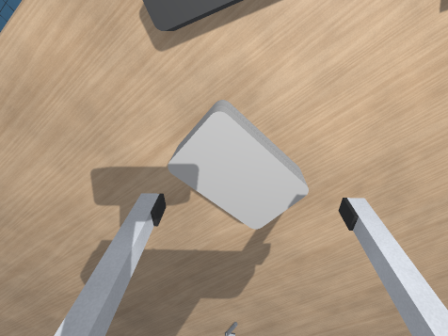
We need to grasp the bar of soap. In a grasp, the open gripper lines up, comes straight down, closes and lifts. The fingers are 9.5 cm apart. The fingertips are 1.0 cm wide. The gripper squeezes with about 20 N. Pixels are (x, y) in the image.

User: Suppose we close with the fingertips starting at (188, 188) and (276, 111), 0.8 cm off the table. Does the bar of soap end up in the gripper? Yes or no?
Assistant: Yes
